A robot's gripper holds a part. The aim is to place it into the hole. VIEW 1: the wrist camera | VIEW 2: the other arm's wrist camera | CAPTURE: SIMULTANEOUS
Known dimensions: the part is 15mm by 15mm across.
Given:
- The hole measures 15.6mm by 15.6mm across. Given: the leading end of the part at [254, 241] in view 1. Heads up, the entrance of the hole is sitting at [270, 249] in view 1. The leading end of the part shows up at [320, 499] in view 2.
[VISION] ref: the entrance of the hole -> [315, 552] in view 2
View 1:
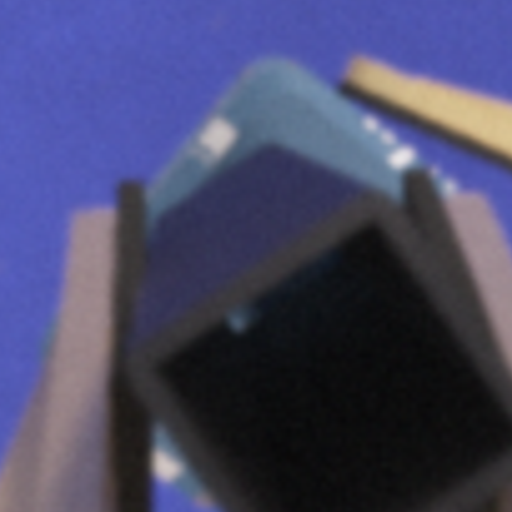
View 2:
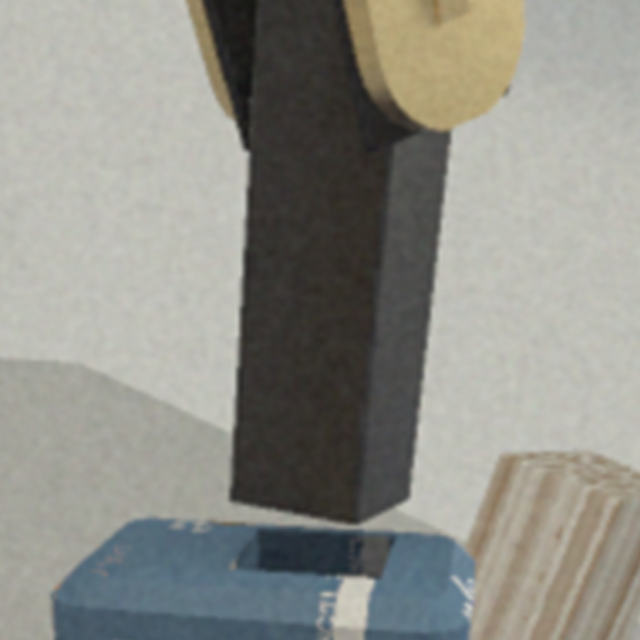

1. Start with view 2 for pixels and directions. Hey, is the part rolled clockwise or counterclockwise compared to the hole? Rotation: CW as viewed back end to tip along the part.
clockwise

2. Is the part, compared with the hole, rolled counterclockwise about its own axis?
no

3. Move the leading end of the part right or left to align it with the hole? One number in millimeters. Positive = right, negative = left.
-0.4

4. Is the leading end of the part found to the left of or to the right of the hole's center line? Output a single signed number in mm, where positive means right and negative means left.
+0.4

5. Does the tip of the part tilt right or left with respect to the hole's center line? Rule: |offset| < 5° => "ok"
ok

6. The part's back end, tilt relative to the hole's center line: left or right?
right

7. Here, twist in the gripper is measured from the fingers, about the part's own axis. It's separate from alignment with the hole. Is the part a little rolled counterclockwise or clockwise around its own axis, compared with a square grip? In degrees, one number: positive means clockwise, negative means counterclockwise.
-31.6

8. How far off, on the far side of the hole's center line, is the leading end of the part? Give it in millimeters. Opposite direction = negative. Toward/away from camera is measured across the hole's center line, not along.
+2.3

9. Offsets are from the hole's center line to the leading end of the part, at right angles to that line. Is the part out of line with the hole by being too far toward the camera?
No
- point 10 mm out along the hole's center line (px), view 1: [273, 264]
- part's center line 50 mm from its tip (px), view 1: [286, 301]
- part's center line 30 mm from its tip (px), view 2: [346, 199]
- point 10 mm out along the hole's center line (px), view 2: [317, 459]
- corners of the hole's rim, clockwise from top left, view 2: [258, 529], [395, 537], [381, 579], [227, 569]
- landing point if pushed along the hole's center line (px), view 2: [319, 546]
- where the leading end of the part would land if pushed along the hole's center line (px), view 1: [253, 234]

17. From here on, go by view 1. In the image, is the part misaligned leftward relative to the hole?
Yes

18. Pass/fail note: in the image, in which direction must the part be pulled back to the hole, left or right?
Right

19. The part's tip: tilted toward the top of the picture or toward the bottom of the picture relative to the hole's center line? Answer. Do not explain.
down

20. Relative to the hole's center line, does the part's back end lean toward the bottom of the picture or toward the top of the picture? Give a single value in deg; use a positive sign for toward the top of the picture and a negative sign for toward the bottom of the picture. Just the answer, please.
+2.8
